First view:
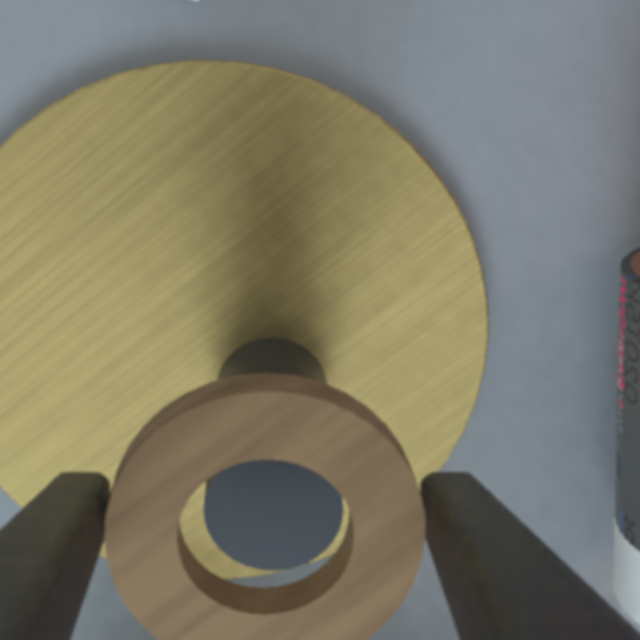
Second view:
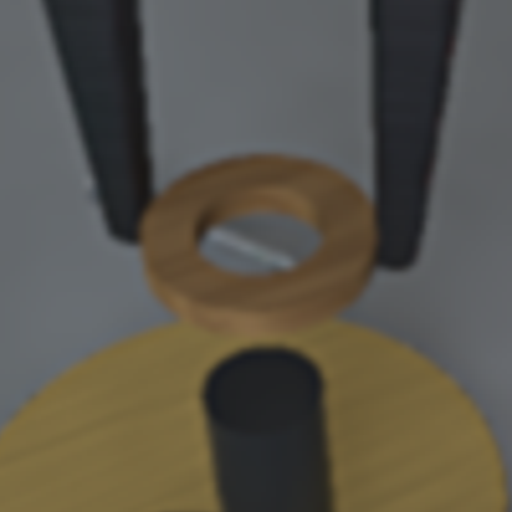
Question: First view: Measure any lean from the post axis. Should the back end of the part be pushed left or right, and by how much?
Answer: Left, 2°
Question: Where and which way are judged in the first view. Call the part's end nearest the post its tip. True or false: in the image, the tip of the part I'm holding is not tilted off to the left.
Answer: False
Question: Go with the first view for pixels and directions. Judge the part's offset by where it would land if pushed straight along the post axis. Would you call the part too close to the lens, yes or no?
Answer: Yes
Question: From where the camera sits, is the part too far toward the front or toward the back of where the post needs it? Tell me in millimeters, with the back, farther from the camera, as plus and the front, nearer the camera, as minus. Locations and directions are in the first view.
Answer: -11 mm
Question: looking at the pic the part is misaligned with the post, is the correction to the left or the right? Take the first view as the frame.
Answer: to the right
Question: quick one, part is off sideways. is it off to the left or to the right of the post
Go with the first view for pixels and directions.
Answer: to the left
